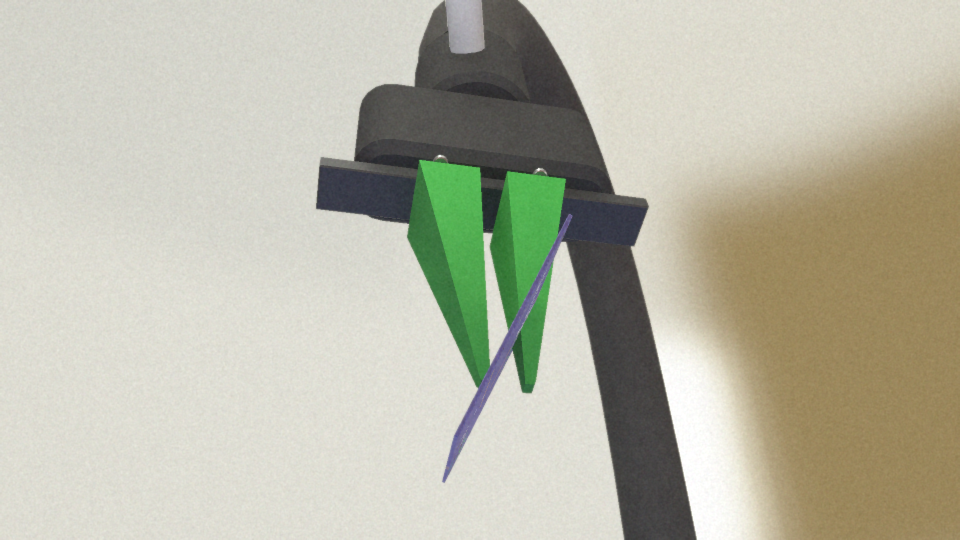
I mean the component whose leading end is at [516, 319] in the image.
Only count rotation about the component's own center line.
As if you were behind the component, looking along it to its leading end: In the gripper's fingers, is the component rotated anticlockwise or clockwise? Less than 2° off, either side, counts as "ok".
Anticlockwise

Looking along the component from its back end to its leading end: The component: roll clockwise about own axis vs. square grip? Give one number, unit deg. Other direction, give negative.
-24

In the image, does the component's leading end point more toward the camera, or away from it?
Toward

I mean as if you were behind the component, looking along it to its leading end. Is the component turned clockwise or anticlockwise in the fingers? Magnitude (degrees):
Anticlockwise, 24°
